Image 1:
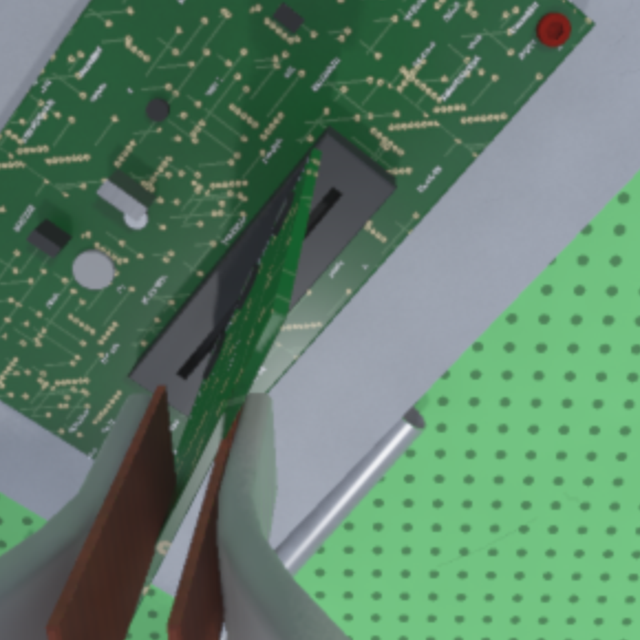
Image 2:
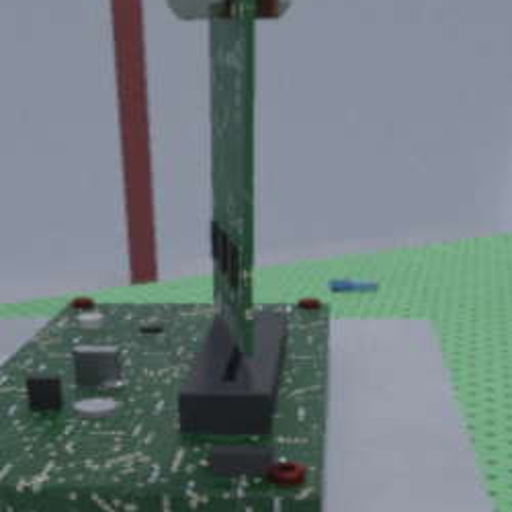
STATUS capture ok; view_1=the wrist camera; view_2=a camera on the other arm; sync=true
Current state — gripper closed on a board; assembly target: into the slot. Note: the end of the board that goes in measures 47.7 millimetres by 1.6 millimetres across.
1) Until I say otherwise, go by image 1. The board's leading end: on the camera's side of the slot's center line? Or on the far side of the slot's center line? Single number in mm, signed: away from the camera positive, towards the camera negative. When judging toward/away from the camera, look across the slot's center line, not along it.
-5.7

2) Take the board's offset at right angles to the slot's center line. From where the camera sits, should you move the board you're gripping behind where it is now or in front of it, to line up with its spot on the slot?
Behind

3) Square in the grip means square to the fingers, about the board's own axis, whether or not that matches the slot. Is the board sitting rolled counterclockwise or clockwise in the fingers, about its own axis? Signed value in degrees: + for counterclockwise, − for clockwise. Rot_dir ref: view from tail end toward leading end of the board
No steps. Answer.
-27

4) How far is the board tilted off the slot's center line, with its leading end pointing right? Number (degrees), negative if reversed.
-1

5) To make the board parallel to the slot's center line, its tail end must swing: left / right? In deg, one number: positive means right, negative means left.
-1

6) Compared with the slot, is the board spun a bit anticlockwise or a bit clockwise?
anticlockwise

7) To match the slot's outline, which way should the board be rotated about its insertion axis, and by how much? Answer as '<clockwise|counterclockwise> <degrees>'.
clockwise 13
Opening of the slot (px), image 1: (256, 287)
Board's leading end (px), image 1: (261, 265)
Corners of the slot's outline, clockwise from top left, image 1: (332, 186), (343, 194), (185, 380), (175, 373)
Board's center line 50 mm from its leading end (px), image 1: (206, 436)
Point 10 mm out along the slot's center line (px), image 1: (247, 312)
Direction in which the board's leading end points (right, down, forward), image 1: [-0.01, -0.32, 0.95]
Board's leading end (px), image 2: (231, 326)
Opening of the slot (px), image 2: (240, 346)
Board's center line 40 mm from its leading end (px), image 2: (229, 87)
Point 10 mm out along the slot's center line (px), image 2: (239, 291)
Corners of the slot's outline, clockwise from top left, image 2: (244, 317), (255, 317), (234, 381), (220, 381)
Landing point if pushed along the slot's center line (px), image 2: (231, 339)
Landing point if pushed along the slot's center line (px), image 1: (263, 260)
